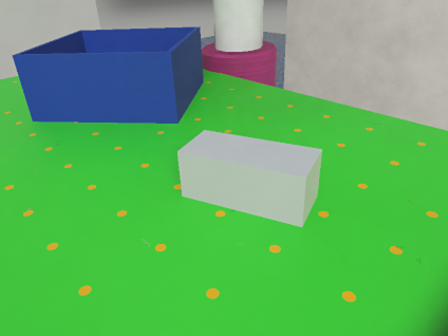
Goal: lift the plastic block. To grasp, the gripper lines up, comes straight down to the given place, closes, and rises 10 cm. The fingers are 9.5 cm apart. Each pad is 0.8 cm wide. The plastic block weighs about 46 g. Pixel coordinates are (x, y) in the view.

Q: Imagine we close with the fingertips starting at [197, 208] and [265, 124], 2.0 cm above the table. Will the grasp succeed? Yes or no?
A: Yes
